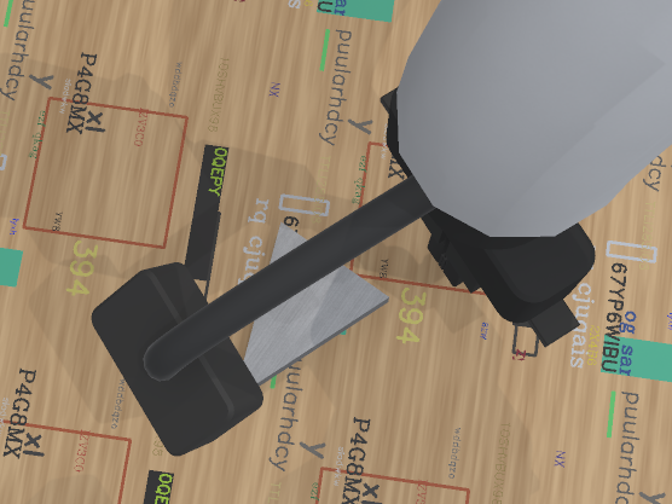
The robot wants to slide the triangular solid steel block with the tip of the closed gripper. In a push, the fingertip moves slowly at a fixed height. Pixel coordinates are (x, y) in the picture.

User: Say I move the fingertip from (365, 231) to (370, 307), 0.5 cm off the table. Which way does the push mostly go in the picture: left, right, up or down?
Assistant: down

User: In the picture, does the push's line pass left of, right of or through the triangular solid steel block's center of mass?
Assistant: Right of it

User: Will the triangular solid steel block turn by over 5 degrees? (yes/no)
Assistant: yes
